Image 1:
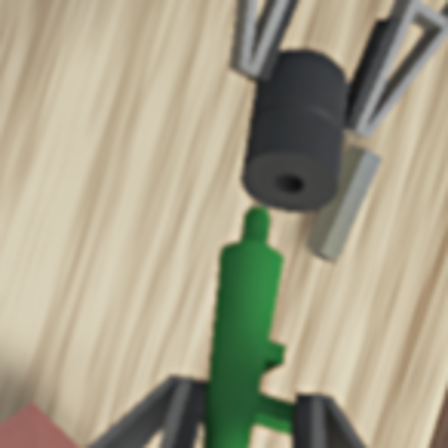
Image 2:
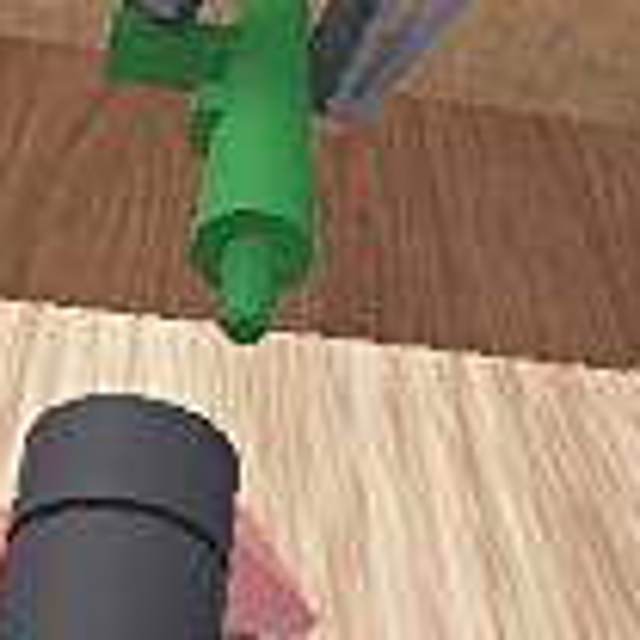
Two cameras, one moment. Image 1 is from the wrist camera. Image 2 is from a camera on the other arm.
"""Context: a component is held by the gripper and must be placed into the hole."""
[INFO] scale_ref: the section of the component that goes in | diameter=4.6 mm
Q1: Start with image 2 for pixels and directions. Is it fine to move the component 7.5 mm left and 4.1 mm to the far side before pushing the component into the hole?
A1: Yes. It's already straight, so go ahead.
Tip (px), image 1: (258, 211)
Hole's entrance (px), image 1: (289, 184)
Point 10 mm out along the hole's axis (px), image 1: (282, 233)
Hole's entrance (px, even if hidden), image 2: (132, 461)
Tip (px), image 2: (244, 330)
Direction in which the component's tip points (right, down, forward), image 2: [-0.09, 0.83, -0.55]
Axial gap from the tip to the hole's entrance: 11.2 mm
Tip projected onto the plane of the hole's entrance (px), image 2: (232, 443)
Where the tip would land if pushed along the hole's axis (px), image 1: (266, 154)
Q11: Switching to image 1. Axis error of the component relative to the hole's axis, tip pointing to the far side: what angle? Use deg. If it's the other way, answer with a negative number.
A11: -1
